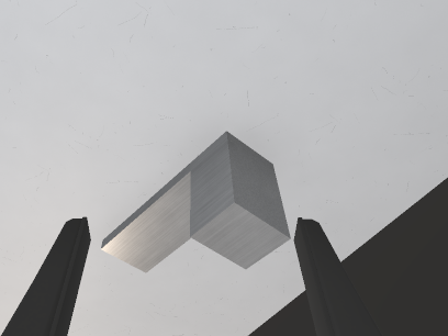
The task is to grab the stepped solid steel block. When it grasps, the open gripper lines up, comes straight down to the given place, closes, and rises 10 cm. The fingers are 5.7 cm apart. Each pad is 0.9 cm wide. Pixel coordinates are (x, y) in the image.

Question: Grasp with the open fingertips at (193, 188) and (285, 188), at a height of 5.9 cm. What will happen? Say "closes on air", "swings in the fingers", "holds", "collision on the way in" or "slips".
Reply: slips
